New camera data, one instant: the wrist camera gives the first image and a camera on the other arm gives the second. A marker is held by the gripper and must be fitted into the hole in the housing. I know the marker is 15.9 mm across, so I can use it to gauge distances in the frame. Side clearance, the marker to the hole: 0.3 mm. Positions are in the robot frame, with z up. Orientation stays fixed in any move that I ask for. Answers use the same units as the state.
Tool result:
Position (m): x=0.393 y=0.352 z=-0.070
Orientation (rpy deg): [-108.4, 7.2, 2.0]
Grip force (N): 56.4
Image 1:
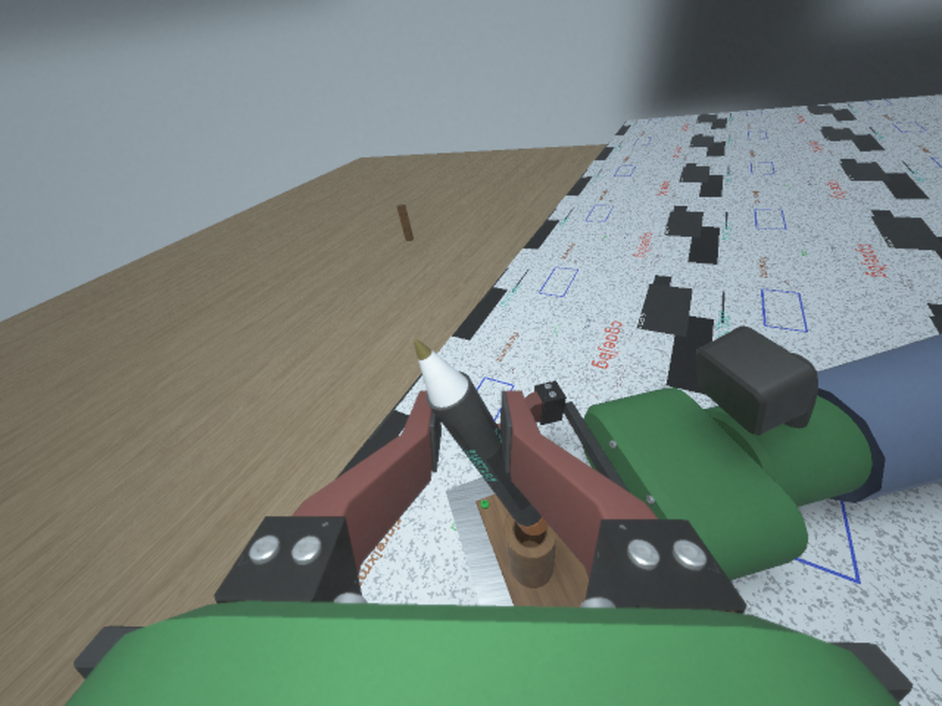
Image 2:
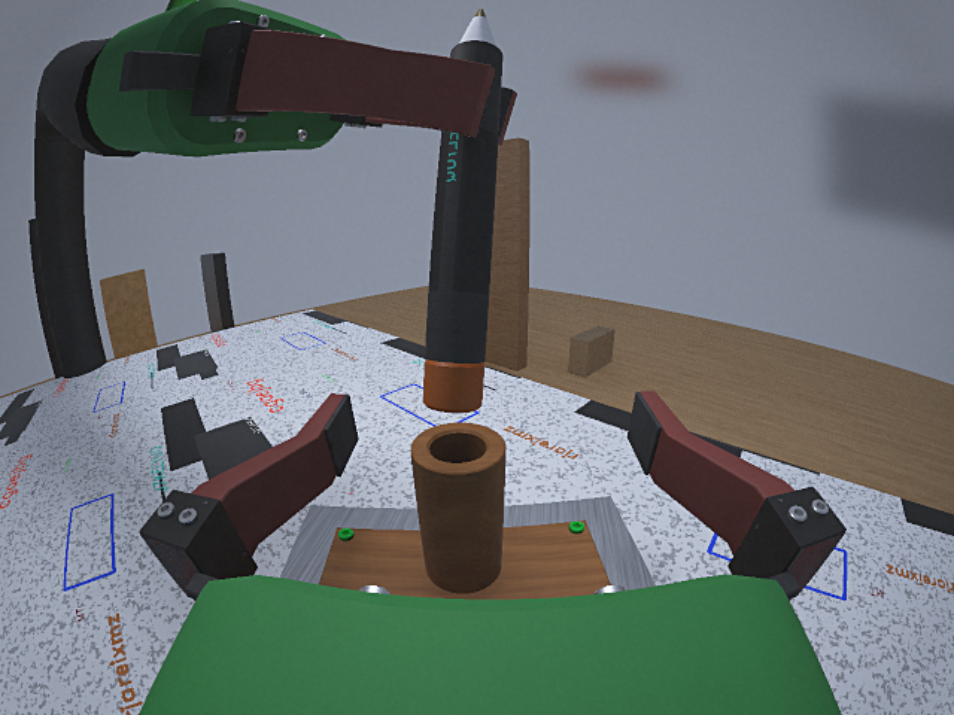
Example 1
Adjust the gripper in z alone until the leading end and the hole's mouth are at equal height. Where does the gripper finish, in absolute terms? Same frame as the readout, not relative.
x=0.393 y=0.352 z=-0.084
